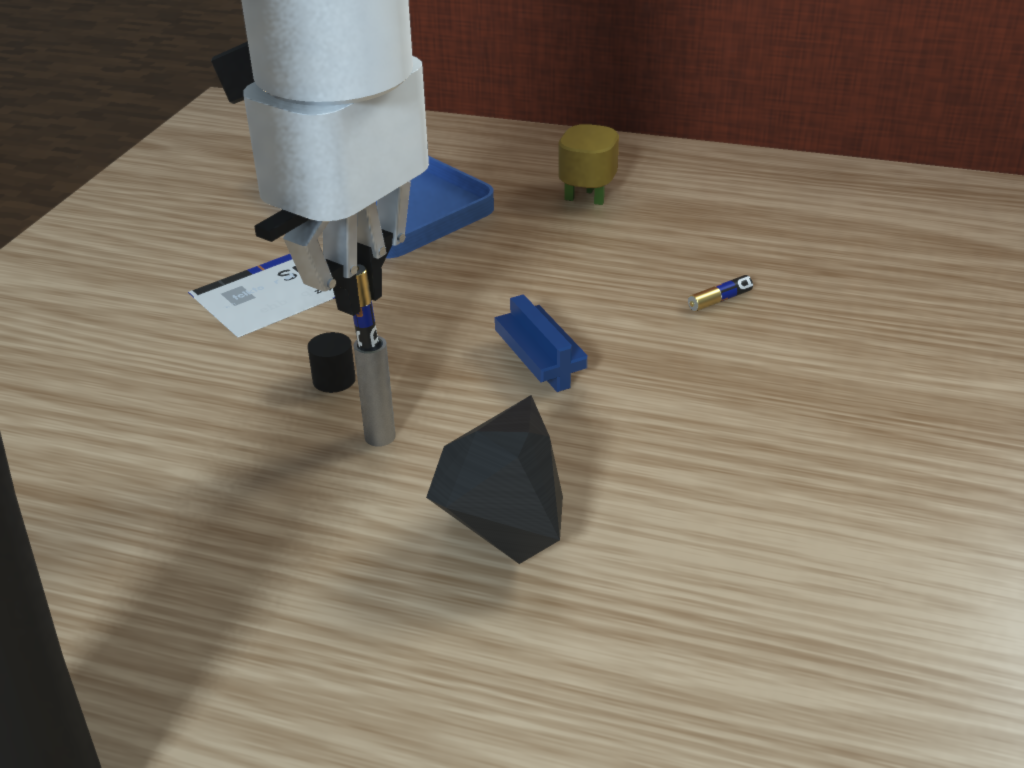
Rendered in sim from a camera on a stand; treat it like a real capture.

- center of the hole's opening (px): [369, 344]
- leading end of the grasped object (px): [368, 343]
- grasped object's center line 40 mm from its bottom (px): [356, 276]
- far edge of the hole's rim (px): [369, 337]
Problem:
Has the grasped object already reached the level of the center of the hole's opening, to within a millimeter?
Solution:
yes
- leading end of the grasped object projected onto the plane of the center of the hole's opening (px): [368, 343]
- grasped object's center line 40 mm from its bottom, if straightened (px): [360, 275]
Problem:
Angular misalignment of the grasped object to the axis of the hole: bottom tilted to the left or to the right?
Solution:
right
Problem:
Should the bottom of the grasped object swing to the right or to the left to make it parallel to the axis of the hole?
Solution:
left
